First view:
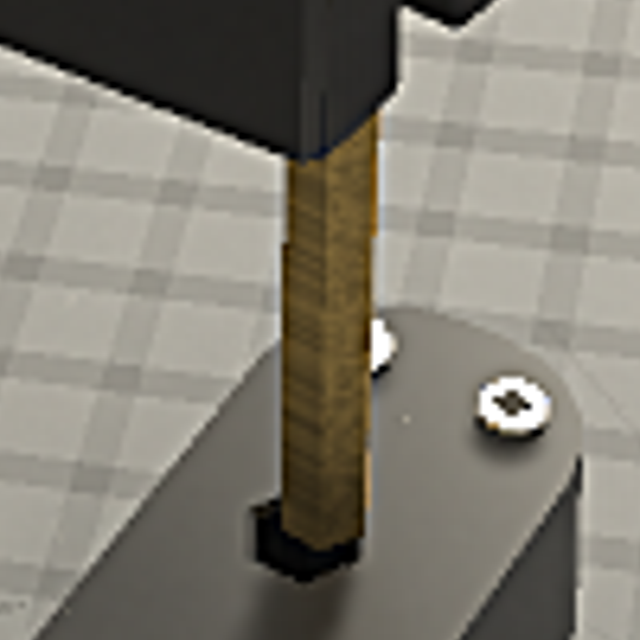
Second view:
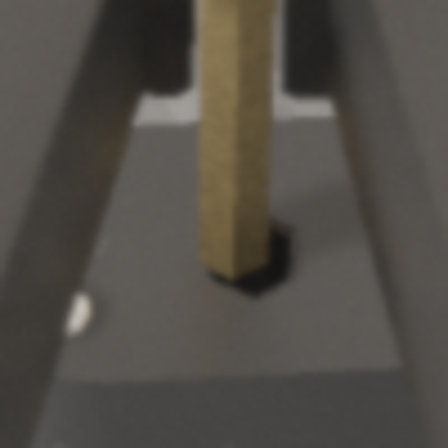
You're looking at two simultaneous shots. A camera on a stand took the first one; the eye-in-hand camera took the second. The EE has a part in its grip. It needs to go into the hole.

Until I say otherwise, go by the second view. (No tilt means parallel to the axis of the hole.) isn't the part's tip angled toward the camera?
yes

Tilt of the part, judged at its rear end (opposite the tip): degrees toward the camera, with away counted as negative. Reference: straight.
-2°

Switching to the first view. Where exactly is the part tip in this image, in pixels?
[323, 517]

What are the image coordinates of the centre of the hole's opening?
[304, 534]

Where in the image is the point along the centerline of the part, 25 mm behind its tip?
[330, 191]

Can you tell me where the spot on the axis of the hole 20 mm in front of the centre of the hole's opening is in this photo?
[294, 278]

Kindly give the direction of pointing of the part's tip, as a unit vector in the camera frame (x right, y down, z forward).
[0.08, 0.77, 0.64]

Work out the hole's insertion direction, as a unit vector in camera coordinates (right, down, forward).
[0.12, 0.76, 0.63]

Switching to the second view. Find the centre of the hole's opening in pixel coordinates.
[254, 254]

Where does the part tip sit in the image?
[233, 247]

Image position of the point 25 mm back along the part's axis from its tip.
[238, 24]

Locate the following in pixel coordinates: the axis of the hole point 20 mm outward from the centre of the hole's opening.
[266, 87]

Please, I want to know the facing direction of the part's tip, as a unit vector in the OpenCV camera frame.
[-0.01, 0.69, 0.72]

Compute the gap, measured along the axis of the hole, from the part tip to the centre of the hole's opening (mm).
0.2 mm

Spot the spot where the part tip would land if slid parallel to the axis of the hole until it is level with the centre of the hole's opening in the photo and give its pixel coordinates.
[233, 249]

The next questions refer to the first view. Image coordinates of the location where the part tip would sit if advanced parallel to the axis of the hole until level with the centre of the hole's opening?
[324, 520]
